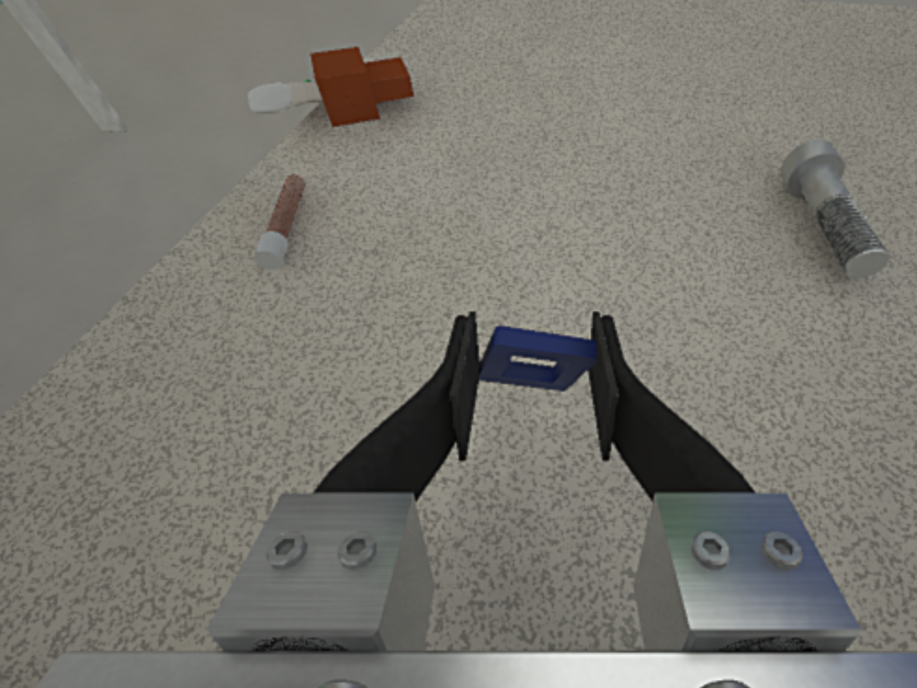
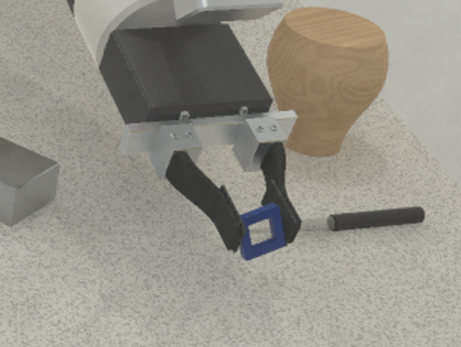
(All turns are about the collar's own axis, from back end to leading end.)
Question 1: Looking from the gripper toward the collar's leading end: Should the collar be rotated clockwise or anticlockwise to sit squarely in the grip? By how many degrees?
anticlockwise, 15 degrees
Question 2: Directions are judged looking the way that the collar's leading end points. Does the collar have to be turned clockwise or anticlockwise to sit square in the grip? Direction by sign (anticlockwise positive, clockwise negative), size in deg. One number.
+15
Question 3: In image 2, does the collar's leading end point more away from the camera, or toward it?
toward
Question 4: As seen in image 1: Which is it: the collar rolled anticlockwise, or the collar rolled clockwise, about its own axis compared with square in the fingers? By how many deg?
clockwise, 15 degrees
